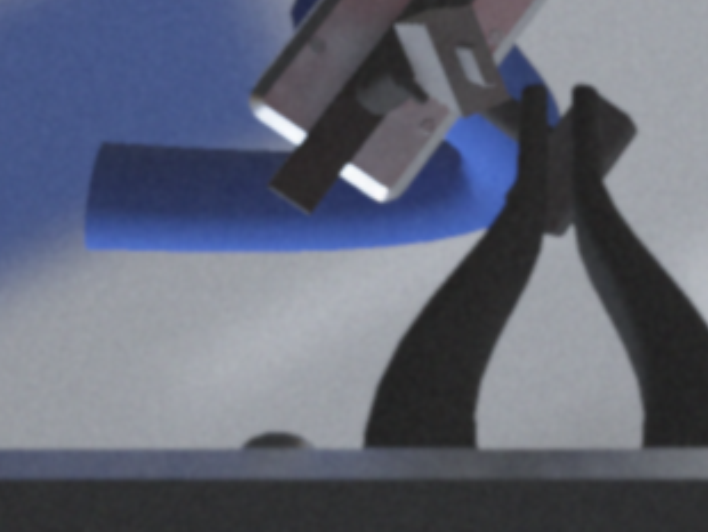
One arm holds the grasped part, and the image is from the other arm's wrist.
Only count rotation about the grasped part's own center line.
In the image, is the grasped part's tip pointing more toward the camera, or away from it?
toward

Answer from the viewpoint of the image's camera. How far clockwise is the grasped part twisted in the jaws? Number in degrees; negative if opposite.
30
